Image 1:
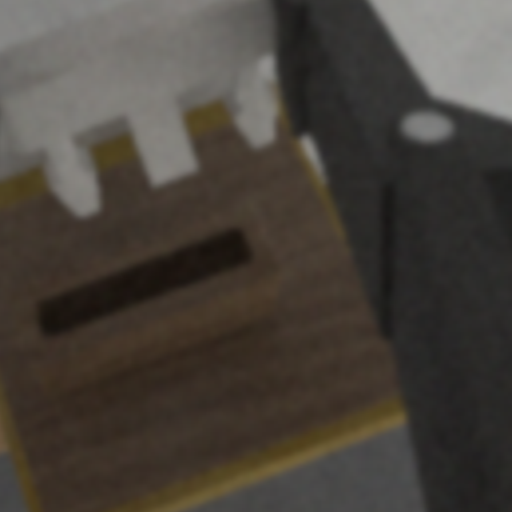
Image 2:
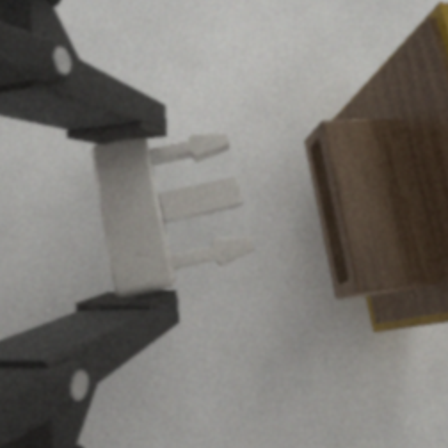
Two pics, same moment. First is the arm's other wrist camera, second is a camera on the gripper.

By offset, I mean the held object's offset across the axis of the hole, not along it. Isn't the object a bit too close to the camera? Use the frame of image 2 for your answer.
No
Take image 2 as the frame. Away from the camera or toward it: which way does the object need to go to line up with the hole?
toward
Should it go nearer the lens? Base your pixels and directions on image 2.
Yes
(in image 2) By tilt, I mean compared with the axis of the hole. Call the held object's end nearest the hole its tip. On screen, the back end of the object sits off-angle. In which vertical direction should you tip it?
Up
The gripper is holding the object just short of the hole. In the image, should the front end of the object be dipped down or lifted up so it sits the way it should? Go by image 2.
down
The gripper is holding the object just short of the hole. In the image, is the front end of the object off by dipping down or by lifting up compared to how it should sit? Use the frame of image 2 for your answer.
up
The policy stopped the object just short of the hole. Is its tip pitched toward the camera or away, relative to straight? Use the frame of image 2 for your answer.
Its tip is pitched toward the camera.
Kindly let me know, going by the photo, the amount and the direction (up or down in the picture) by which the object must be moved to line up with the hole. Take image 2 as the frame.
Down, 6.4 mm
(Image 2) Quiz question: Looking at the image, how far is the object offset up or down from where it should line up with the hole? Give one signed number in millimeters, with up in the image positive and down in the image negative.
+6.4 mm
